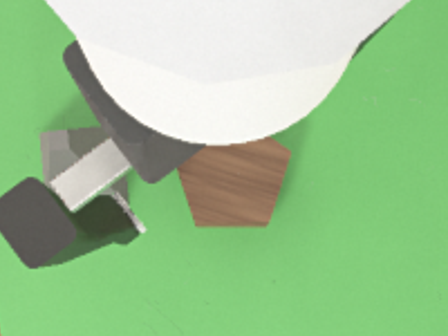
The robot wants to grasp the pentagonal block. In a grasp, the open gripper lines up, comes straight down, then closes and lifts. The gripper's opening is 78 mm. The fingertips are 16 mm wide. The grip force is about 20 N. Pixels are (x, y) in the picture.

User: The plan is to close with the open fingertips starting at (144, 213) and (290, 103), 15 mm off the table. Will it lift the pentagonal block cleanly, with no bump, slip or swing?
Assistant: Yes
